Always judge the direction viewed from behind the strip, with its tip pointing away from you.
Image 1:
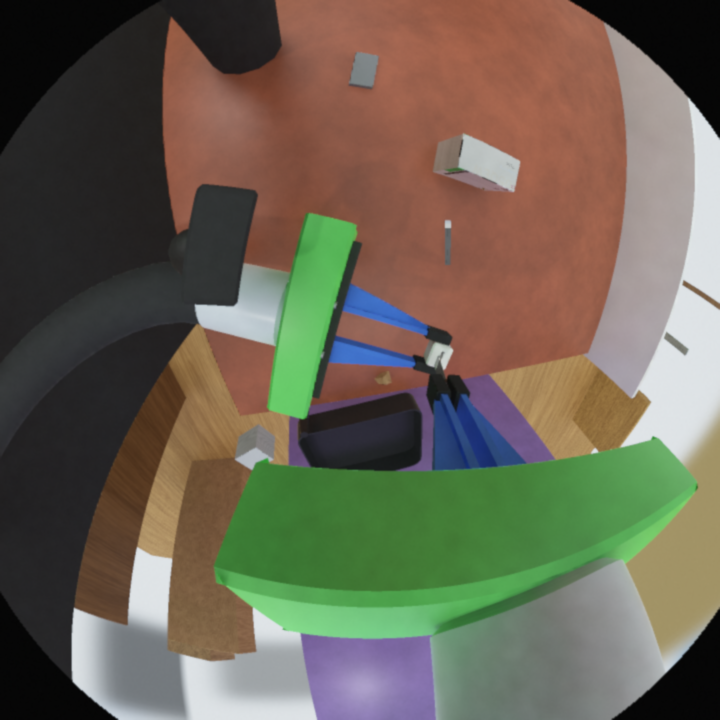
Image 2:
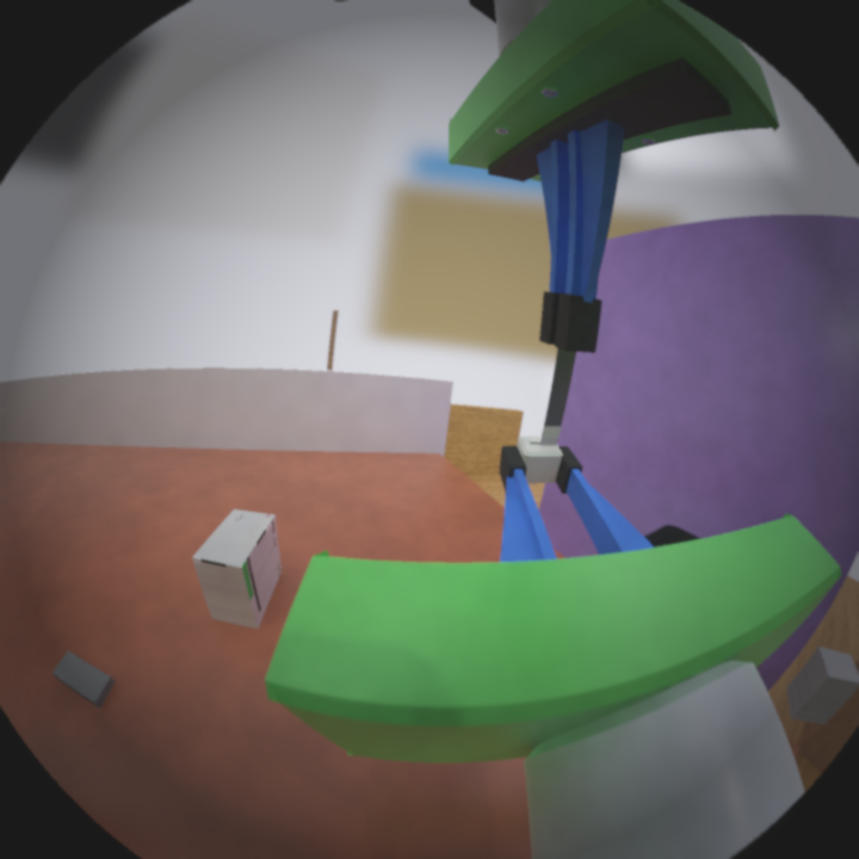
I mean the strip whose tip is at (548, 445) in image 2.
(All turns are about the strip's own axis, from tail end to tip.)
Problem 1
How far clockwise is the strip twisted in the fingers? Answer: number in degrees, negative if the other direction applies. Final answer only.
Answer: 14.0

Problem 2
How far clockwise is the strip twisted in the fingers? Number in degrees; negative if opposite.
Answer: 14.0
